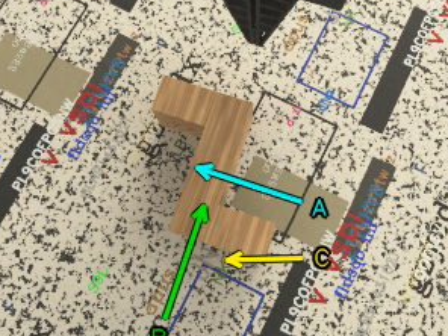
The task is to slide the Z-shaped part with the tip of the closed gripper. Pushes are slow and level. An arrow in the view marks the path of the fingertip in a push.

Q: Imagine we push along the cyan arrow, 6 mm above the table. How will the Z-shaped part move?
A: It slides along with almost no turn.
